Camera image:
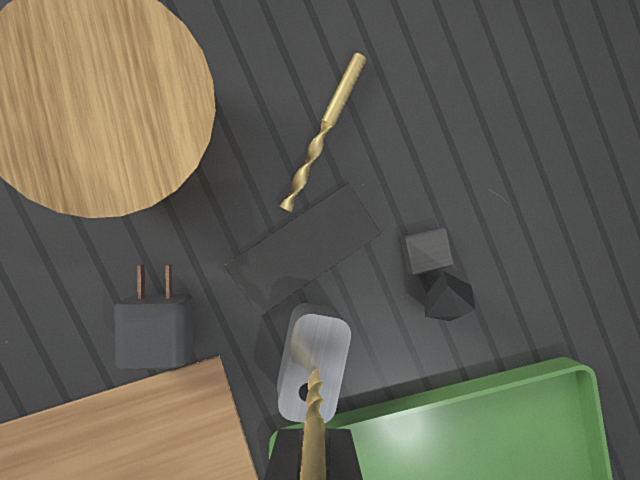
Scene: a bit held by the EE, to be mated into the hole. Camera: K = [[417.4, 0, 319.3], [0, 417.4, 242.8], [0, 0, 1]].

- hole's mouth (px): x=308, y=392
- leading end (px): x=315, y=376
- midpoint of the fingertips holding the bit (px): x=314, y=433
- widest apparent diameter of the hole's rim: 20 px
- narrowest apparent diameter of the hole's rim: 19 px
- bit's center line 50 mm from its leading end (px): x=314, y=427
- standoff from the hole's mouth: 1.5 mm
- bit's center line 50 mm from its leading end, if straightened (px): x=330, y=428
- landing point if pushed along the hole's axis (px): x=315, y=375
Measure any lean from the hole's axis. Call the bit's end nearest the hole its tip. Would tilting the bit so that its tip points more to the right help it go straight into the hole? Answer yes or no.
no
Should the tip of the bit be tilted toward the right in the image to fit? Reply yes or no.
no
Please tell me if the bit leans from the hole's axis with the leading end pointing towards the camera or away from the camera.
away
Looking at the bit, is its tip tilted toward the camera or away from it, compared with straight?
away
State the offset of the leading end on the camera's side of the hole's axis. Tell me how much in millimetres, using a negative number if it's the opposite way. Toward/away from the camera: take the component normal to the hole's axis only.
+7.0
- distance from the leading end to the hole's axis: 8.7 mm
